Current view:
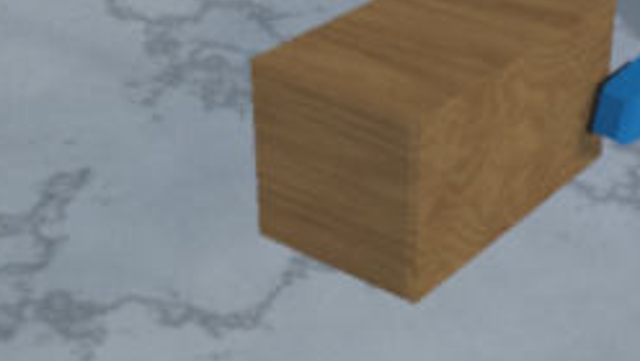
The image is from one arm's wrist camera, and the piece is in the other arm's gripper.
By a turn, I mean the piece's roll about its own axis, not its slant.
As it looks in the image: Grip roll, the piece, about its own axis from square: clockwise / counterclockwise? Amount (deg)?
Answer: 7° counterclockwise
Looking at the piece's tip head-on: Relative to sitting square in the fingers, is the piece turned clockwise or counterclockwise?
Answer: counterclockwise
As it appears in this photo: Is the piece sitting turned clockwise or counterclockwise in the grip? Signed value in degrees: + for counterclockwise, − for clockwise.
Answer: 7
